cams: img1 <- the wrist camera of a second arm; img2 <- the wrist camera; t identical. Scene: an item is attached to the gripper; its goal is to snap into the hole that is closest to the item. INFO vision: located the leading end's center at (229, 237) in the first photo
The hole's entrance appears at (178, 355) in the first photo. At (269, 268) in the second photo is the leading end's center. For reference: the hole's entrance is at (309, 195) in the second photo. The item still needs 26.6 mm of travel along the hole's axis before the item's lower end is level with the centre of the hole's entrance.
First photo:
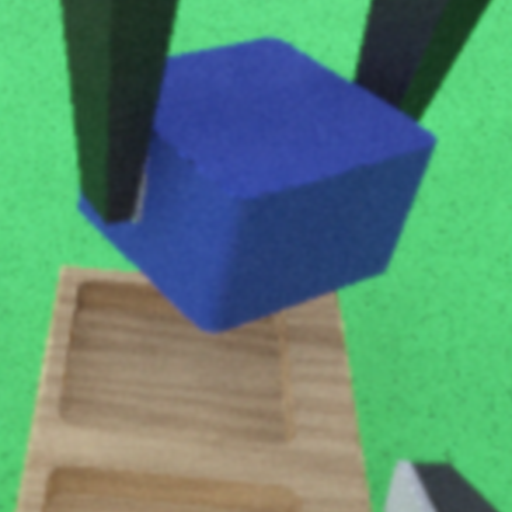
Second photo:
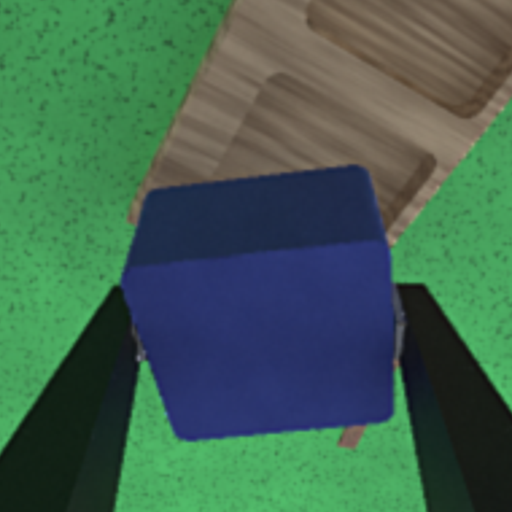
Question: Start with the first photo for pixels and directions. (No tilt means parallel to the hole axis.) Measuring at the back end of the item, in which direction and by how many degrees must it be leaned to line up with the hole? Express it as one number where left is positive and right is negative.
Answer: +2°
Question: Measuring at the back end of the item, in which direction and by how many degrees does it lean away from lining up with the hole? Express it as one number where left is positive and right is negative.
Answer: -2°
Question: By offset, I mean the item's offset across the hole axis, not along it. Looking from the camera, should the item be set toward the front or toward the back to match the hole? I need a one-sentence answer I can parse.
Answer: It should be set toward the front.
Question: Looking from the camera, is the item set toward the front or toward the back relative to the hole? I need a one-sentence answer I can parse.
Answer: It is set toward the back.
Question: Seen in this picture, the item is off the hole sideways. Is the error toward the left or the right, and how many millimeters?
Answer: Toward the right, 7 mm
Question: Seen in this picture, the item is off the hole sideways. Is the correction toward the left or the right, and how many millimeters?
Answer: Toward the left, 7 mm
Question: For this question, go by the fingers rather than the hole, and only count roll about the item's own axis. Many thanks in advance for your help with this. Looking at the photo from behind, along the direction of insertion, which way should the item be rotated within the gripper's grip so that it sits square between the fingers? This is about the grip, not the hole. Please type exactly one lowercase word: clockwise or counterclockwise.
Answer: clockwise
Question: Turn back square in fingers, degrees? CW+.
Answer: +8°
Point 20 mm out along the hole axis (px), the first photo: (189, 287)
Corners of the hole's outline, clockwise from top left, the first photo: (78, 277), (284, 296), (297, 446), (55, 424)
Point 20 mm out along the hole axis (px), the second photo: (316, 235)
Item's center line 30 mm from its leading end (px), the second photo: (269, 351)
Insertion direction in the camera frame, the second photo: [-0.06, -0.62, 0.79]
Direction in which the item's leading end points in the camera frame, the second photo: [-0.02, -0.61, 0.79]
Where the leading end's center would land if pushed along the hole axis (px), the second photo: (265, 212)
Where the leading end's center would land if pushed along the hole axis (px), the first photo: (213, 329)
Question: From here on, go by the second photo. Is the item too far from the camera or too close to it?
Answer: Too far from the camera, by 4 mm.
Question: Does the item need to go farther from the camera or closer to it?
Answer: Closer to the camera, by 4 mm.
